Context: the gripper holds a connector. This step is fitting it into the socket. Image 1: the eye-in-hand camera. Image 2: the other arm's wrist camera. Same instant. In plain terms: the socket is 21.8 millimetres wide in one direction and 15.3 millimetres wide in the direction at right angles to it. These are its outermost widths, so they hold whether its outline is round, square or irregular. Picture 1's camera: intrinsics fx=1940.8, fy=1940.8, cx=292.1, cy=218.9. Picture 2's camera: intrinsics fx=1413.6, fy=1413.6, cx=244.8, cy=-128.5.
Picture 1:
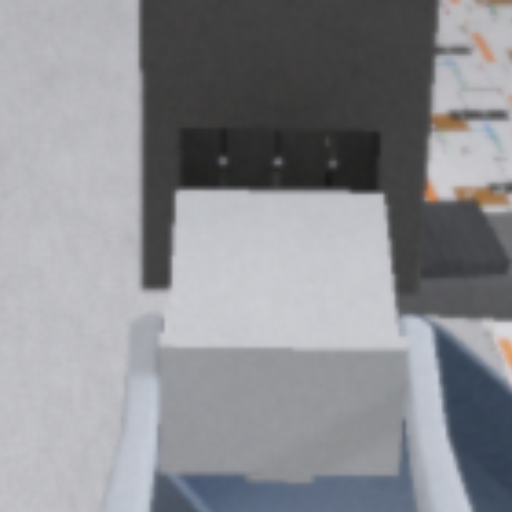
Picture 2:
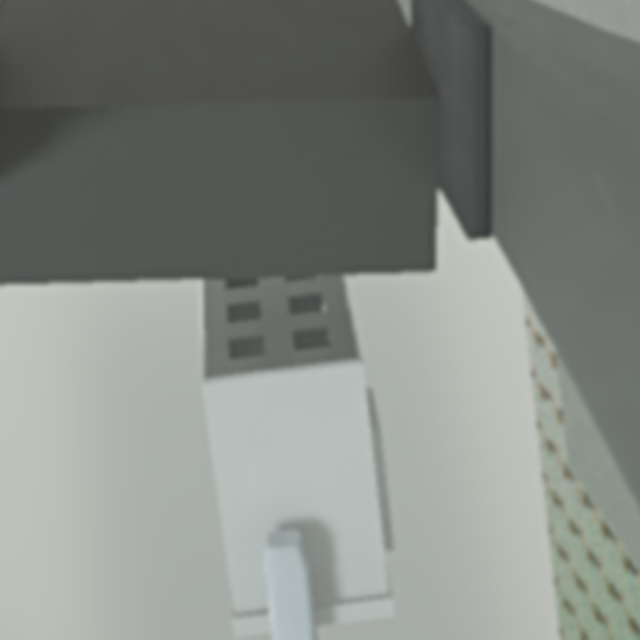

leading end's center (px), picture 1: (278, 248)
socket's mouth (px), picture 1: (277, 192)
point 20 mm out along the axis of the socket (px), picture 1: (280, 282)
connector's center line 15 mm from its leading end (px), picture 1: (280, 336)
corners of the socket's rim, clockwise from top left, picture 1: (178, 127), (380, 131), (373, 255), (177, 252)
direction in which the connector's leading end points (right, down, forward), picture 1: [-0.02, -0.55, 0.83]
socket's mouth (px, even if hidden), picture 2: (270, 190)
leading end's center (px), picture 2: (274, 307)
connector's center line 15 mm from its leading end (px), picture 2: (292, 442)
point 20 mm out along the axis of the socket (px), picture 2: (271, 378)
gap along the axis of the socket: 12.4 mm
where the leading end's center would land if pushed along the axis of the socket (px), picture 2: (273, 189)
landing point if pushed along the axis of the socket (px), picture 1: (276, 195)
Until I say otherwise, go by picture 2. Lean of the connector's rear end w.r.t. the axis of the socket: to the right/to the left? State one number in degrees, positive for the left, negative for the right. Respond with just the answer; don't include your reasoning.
-6
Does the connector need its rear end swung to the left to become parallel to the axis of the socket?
yes
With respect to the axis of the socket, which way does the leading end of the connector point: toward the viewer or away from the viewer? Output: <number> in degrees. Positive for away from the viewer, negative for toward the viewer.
0
